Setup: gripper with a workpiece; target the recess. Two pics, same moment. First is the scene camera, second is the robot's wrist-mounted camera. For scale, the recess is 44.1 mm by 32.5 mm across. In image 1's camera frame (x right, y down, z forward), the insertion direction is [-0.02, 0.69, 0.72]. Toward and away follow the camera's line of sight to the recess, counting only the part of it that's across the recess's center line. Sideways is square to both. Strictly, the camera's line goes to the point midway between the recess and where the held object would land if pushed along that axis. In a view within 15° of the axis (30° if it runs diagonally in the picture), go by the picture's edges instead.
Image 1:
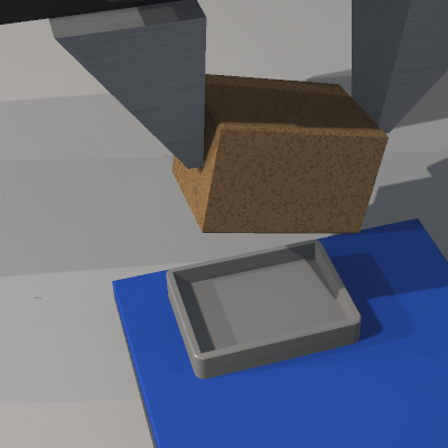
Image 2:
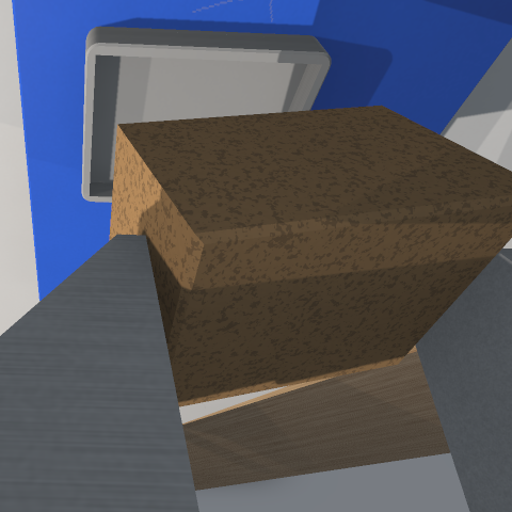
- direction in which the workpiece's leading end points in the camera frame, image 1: [-0.20, 0.80, 0.56]
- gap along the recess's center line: 29.1 mm
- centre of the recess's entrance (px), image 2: [190, 139]
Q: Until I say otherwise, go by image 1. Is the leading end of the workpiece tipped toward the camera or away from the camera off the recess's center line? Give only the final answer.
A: toward
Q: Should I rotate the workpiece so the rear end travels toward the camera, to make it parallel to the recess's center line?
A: yes
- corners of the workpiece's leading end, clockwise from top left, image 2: [120, 127], [371, 109], [299, 258], [108, 285]
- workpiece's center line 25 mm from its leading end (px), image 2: [311, 302]
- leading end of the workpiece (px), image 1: [263, 203]
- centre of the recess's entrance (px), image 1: [261, 294]
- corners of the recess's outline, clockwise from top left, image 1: [172, 272], [315, 242], [355, 317], [200, 353]
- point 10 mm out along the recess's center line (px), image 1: [262, 268]
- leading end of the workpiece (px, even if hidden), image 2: [227, 205]
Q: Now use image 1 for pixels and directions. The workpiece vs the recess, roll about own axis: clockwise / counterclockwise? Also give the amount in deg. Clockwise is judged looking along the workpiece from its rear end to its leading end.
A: 0 deg
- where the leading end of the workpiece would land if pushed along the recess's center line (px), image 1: [262, 282]
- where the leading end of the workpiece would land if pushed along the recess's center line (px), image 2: [202, 120]
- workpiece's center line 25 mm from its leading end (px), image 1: [283, 115]
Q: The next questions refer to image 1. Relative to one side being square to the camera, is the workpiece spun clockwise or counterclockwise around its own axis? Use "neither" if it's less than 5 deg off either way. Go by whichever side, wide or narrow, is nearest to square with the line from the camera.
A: counterclockwise
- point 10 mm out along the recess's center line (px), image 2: [196, 164]
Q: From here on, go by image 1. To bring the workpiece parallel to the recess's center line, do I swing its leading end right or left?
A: right
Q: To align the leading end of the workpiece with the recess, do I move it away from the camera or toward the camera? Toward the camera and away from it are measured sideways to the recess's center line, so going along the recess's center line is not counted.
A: toward
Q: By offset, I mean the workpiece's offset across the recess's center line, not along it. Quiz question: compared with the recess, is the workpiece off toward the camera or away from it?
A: Away from it
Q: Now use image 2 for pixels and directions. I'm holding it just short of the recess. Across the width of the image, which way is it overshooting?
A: To the right.
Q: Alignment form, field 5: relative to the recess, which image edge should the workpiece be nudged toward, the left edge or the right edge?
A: Left edge
